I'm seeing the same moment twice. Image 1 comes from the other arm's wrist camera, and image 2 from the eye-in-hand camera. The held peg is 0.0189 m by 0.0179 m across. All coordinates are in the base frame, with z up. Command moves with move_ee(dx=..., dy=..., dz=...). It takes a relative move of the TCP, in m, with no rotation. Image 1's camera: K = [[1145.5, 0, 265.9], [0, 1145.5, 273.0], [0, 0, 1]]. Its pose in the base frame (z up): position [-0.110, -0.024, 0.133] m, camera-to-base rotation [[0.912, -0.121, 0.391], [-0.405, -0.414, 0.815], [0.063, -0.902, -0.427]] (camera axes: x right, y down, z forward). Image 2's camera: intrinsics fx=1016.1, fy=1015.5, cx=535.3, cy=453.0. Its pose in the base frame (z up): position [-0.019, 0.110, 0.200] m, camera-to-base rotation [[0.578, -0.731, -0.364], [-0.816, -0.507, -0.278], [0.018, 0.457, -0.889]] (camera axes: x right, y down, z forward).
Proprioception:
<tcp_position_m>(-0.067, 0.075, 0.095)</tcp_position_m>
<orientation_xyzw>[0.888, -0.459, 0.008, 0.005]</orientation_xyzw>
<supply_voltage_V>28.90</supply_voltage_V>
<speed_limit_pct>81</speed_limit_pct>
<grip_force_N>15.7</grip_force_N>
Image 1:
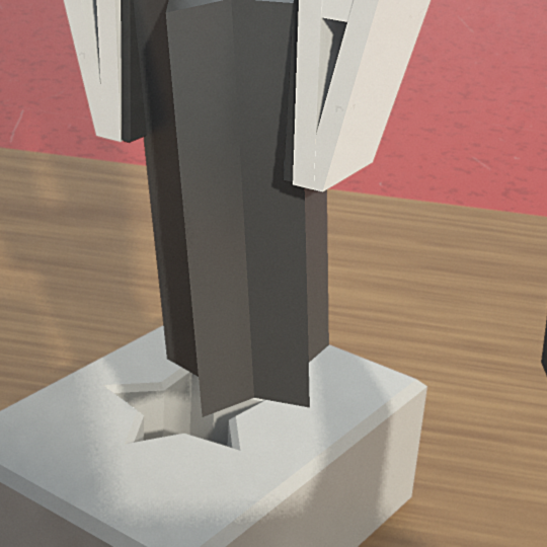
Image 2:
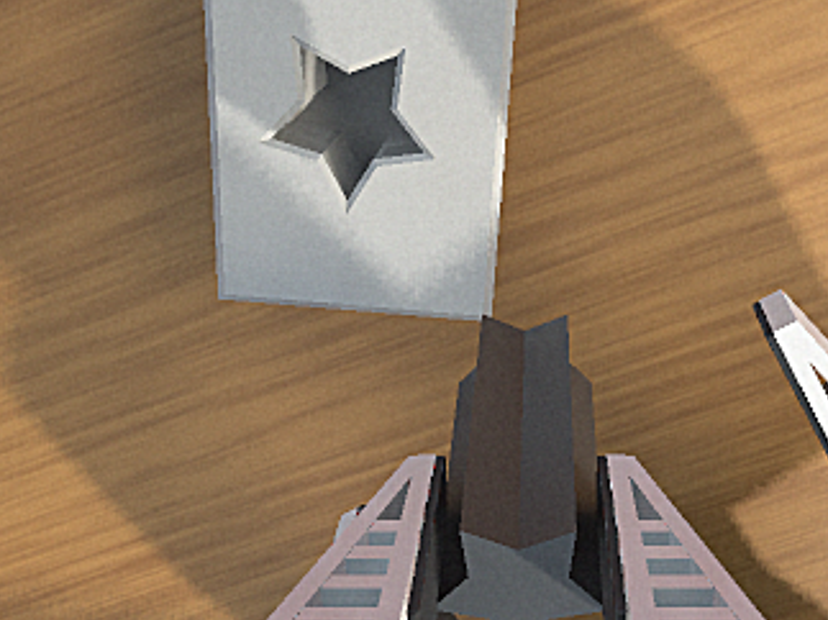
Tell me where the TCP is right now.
(-0.067, 0.075, 0.095)
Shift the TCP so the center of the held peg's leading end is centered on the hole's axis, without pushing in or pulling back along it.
move_ee(dx=0.008, dy=0.038, dz=0.000)
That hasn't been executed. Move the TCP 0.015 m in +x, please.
move_ee(dx=0.015, dy=0.000, dz=0.000)
